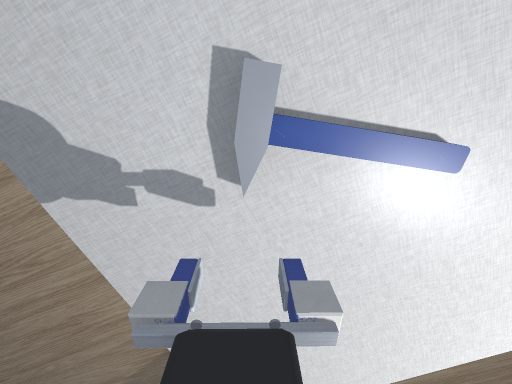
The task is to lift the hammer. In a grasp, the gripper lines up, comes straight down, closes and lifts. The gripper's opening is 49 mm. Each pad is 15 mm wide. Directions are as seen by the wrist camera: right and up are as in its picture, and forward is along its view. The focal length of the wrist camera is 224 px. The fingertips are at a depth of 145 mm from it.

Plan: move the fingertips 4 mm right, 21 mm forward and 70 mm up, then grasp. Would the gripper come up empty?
No.

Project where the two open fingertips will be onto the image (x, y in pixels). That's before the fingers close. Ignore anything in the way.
[214, 163] and [280, 164]

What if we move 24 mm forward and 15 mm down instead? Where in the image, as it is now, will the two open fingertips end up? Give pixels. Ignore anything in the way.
[209, 277] and [274, 276]

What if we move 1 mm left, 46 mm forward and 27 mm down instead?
[214, 281] and [271, 280]

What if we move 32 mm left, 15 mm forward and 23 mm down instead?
[162, 292] and [231, 292]

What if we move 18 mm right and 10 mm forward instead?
[232, 262] and [303, 262]

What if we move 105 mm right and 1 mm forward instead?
[364, 266] and [438, 266]

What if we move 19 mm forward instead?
[209, 258] and [275, 258]

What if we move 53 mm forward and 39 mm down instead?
[217, 291] and [272, 291]

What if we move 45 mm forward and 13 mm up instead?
[215, 234] and [273, 234]
